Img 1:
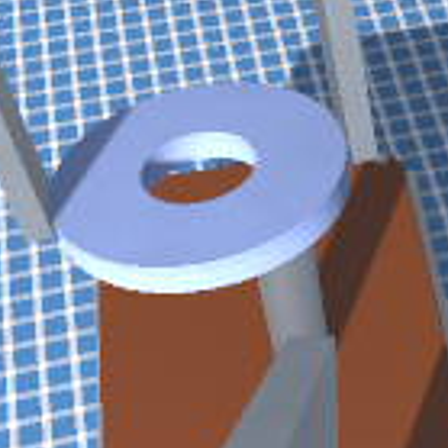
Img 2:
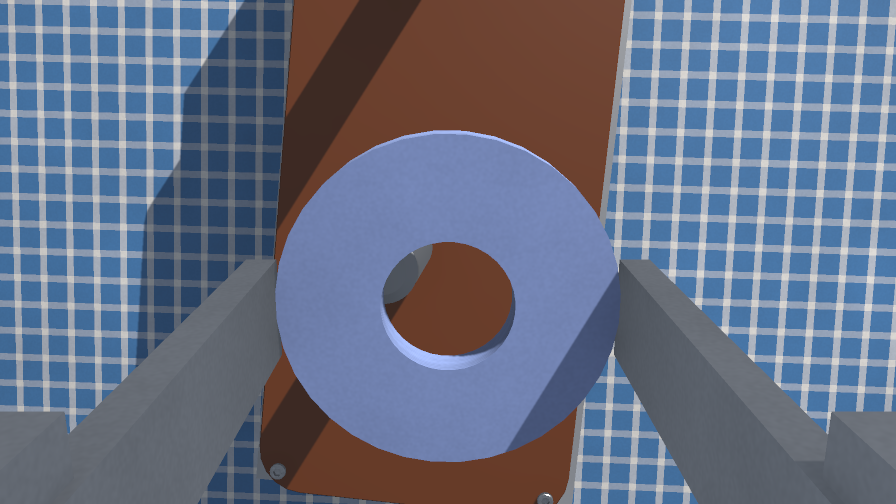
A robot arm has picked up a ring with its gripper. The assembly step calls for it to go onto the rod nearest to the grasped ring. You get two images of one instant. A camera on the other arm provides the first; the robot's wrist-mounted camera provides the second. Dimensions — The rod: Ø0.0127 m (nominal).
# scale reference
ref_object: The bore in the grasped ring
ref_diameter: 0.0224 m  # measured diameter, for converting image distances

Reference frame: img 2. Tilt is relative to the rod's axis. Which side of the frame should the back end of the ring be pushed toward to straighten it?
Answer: Left

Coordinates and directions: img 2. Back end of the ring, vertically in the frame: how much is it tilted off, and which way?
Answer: 9°, down

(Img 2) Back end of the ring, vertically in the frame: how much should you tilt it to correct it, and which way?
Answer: 9°, up

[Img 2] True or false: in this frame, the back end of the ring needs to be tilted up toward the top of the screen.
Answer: True

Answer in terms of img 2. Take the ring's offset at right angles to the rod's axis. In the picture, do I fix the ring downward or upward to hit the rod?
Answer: Fix it upward in the picture.

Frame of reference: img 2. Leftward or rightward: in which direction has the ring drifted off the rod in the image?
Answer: Rightward

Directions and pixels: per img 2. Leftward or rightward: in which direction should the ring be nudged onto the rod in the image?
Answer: Leftward

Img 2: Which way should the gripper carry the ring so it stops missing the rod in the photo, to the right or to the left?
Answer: It should carry it to the left.
